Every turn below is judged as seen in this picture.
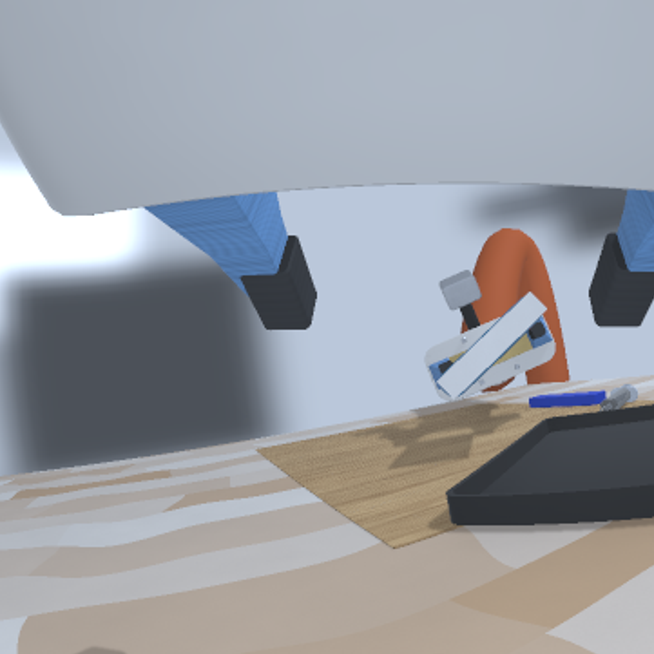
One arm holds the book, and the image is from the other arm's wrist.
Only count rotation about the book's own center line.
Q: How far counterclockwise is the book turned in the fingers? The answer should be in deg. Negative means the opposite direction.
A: 20.7

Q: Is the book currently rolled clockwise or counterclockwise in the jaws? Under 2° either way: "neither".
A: counterclockwise
